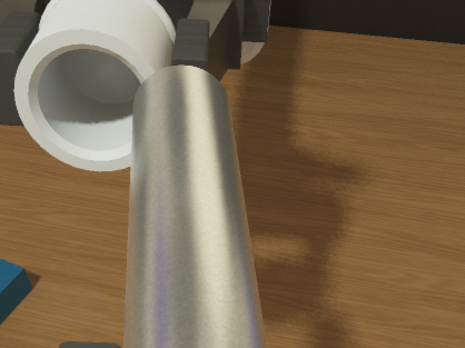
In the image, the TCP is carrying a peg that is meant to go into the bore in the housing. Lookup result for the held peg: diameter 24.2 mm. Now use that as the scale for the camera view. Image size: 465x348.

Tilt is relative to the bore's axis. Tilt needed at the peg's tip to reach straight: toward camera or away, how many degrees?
Away, 3°
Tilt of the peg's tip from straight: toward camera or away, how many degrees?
Toward, 3°
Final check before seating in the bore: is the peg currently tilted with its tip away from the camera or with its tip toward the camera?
It is tilted with its tip 3° toward the camera.
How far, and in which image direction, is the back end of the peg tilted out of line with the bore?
6° to the right
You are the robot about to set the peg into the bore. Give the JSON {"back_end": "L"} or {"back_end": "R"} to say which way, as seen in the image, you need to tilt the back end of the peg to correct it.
{"back_end": "L"}
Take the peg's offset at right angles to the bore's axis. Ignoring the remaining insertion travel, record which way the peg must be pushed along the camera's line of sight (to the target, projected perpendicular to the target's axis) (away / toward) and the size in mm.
Away, 10 mm
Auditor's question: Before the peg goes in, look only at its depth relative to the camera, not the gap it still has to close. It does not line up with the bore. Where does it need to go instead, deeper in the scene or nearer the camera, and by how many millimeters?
Deeper in the scene, 10 mm
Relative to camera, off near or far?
Near
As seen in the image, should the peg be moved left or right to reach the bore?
Left
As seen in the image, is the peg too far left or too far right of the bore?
Too far right
